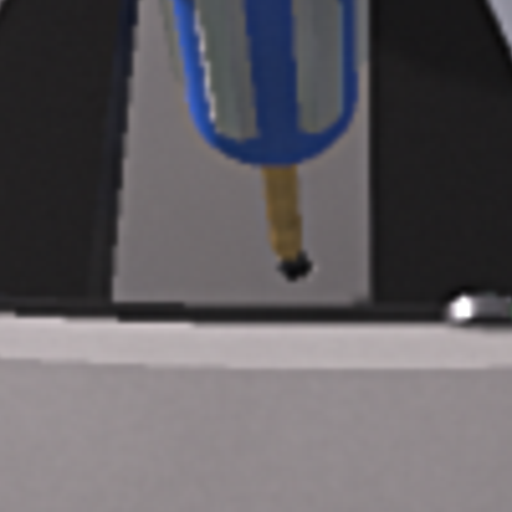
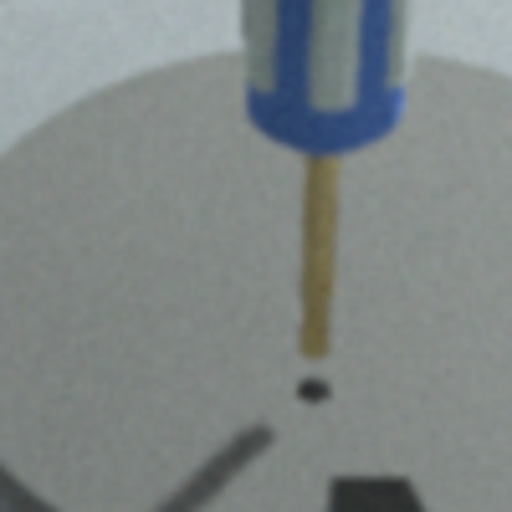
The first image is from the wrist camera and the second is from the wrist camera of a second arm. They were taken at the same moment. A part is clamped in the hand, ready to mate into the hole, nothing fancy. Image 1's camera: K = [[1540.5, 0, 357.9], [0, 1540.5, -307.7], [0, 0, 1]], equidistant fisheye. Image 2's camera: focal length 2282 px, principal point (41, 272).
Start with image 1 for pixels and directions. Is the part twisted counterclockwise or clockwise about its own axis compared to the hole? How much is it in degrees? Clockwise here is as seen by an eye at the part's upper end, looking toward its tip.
Hard to tell from this view: probably between 38° clockwise and 0°. A closer look or another angle would help.
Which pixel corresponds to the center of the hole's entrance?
(296, 265)
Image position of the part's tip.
(286, 247)
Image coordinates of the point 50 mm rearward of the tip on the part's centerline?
(269, 48)
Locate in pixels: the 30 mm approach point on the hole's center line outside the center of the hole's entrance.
(288, 163)
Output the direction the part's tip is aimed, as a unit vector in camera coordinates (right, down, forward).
[0.00, 0.71, 0.71]
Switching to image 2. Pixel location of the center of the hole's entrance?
(313, 390)
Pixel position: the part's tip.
(314, 351)
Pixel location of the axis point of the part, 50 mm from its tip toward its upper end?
(326, 39)
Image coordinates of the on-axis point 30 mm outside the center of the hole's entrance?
(319, 217)
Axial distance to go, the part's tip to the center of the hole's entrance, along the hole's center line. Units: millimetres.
6.1 mm
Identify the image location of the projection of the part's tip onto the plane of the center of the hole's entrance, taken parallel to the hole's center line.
(313, 384)
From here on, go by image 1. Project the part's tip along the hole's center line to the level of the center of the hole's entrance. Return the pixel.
(288, 265)
